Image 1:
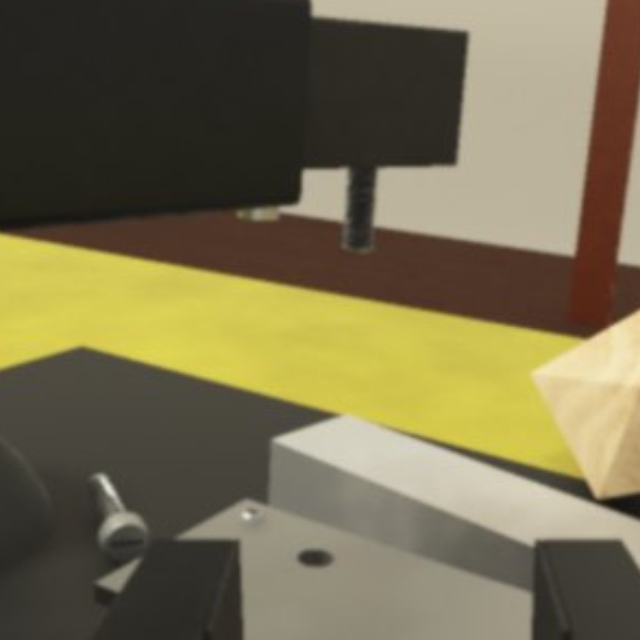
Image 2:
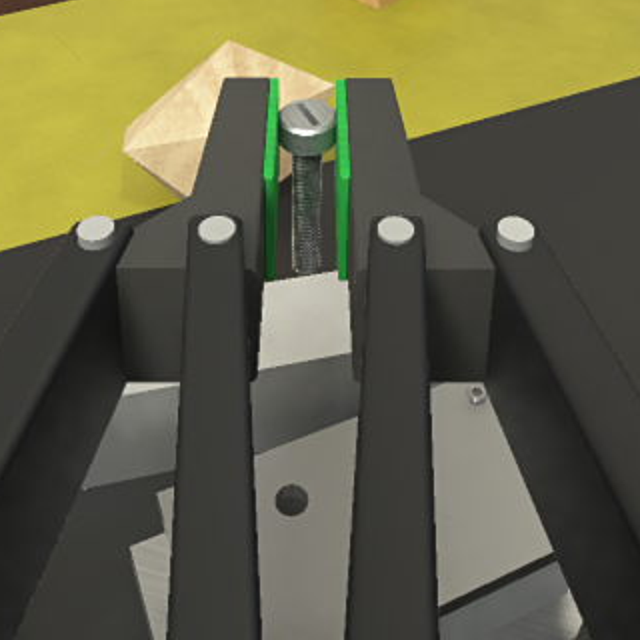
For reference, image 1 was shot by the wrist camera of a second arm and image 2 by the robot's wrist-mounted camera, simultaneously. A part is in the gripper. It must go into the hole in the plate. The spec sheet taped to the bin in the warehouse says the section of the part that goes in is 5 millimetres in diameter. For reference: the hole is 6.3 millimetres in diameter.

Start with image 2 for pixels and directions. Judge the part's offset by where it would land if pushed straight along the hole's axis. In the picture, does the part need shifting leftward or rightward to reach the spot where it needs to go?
It needs shifting leftward.
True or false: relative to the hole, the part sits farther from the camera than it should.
True
